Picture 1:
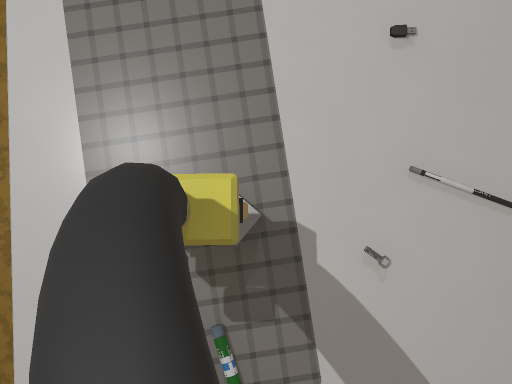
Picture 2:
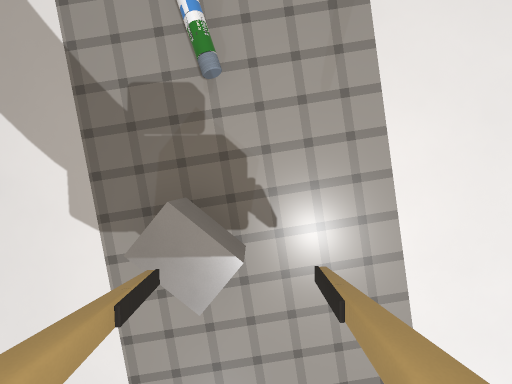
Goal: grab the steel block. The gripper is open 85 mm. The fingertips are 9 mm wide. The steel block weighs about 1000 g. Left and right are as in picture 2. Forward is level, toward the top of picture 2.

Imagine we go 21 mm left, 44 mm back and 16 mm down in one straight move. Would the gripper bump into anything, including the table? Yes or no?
No
